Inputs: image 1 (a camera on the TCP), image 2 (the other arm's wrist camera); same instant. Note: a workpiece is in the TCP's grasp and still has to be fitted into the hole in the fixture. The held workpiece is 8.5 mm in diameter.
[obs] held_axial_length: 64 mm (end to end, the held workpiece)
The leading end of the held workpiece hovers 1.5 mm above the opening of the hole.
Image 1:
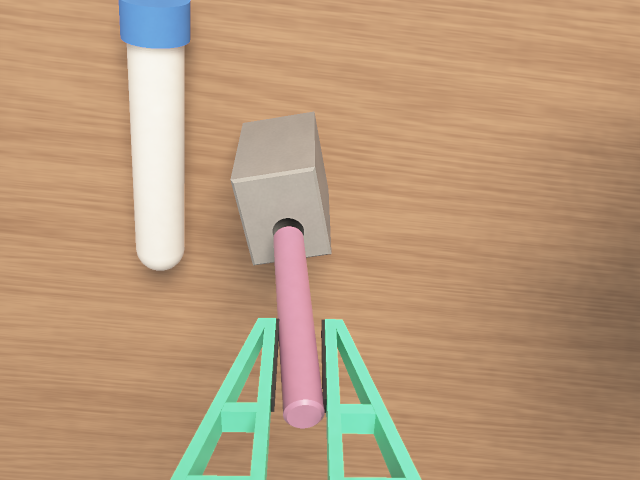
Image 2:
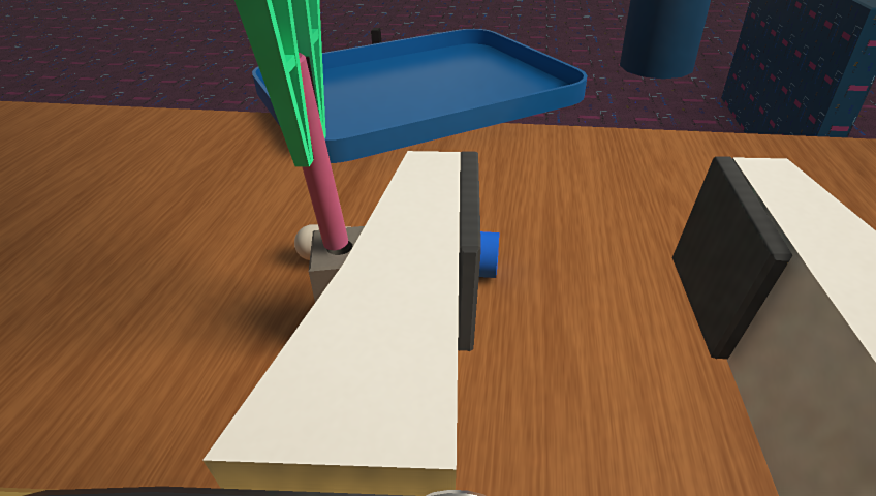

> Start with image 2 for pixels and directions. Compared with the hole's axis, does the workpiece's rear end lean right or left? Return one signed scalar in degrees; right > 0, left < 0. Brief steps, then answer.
Tip at (336, 243)
30 mm back along its center line: (317, 168)
If it were straight, that would be at (323, 164)
The difference has a component of 6.4 px left
At about 3.33 px/mm, that's 6.4 / 3.33 = 1.9 mm
Its rear end leans asin(1.9 / 30) = 4° that way, so its tip points right
Final answer: -4
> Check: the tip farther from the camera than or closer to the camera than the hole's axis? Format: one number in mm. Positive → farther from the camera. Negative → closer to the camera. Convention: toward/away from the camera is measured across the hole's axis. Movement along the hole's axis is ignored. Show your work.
Image 2: tip at (336, 243), hole at (339, 247)
Image 1: tip at (288, 237), hole at (288, 231)
Let g be the gap along the axis, d the offset away from image 2's camera, and s the offset to the right in image 2
s ≈ -1.0 mm
In image 2 it looks 1.4 mm out along the axis: 0.81 g + 0.58 d = 1.4
In image 1 it looks 0.1 mm across the axis (right is positive): -0.94 d - 0.35 s = 0.1
Solving: g = 1.5 mm, d = 0.3 mm
Final answer: 0.3
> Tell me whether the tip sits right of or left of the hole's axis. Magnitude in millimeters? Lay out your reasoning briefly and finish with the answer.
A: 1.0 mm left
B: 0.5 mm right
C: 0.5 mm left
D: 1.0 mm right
Tip at (336, 243), hole at (339, 247)
Gap along the axis ≈ 1.5 mm
Pushed straight in, it lands at (336, 247)
Its miss has a component of 3.0 px left
Scale that way ≈ 2.97 px/mm
Offset = 3.0 / 2.97 = 1.0 mm
Final answer: A
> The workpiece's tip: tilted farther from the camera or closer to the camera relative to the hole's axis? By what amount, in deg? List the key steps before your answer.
If it were straight, the workpiece would be seen about 55° from end-on
It's seen about 51° from end-on
Its rear end leans 55 - 51 = 4° closer to the camera, so its tip points farther from the camera
Final answer: 4° farther
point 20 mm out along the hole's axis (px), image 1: (286, 272)
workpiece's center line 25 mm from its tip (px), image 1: (293, 294)
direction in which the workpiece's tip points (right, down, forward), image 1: [-0.09, -0.57, 0.82]
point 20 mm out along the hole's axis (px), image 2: (331, 196)
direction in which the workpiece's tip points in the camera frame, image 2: [0.07, 0.75, 0.65]
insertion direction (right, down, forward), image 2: [0.02, 0.80, 0.60]
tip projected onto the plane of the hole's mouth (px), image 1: (288, 234)
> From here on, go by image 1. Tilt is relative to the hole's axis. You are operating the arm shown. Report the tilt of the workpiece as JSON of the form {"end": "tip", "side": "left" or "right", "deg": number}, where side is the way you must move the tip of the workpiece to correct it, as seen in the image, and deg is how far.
{"end": "tip", "side": "right", "deg": 5}
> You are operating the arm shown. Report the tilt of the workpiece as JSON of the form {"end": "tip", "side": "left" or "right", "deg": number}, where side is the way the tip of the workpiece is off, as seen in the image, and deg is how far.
{"end": "tip", "side": "left", "deg": 5}
